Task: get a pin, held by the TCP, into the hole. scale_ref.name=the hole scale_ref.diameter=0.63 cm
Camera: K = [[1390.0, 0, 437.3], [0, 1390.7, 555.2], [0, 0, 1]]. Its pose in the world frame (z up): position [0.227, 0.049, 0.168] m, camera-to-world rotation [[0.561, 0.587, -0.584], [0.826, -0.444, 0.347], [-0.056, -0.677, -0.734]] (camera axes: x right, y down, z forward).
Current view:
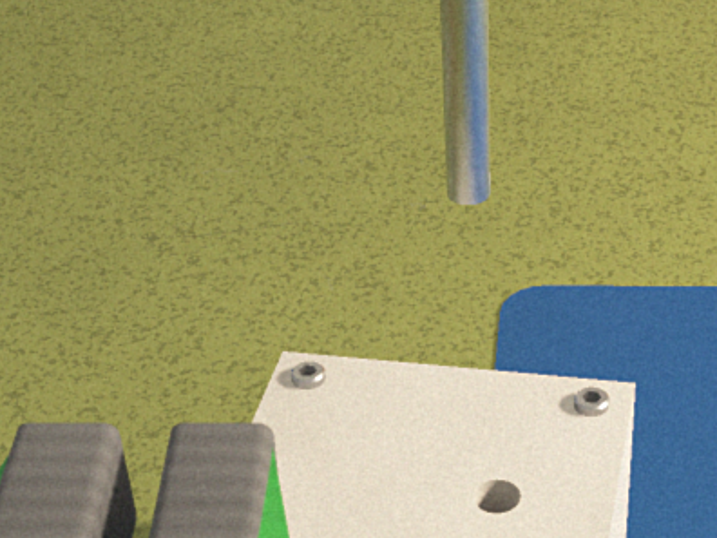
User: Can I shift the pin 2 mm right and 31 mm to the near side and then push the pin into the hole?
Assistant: Yes. It's already straight, so go ahead.
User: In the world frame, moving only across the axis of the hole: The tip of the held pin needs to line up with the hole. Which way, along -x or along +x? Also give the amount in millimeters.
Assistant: 27 mm +x
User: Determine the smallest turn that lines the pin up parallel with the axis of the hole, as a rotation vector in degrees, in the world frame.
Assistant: [1, -1, 0]
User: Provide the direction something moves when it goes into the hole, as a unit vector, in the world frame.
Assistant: [0.00, 0.00, -1.00]
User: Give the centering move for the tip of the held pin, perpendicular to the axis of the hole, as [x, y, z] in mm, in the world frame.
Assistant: [27.1, -15.7, 0.0]
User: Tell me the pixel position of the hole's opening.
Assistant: (497, 496)
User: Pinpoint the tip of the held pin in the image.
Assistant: (468, 192)
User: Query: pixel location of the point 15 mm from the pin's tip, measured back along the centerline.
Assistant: (466, 88)
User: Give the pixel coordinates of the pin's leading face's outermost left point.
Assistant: (446, 193)
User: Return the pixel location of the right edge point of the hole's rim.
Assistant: (521, 495)
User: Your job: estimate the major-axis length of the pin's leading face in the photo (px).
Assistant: 43
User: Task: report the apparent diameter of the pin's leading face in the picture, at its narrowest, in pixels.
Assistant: 24
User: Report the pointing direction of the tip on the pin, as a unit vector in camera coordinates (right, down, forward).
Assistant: [0.04, 0.67, 0.74]
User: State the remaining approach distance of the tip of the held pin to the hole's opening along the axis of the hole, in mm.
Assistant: 26 mm
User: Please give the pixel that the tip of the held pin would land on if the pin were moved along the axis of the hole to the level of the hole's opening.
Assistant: (475, 346)
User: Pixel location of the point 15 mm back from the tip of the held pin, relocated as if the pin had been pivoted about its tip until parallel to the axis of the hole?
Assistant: (463, 88)
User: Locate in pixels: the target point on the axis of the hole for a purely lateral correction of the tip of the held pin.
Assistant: (491, 339)
